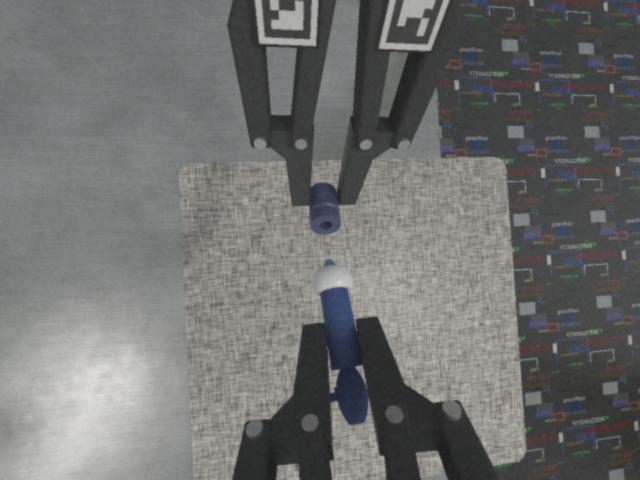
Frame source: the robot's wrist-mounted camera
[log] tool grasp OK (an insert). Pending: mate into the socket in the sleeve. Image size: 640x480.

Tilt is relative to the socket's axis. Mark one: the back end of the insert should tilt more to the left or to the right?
left

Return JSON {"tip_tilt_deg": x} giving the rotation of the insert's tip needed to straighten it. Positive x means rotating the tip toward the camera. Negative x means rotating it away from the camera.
{"tip_tilt_deg": -8}

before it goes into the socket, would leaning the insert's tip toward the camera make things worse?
yes

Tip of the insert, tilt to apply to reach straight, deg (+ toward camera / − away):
-8°
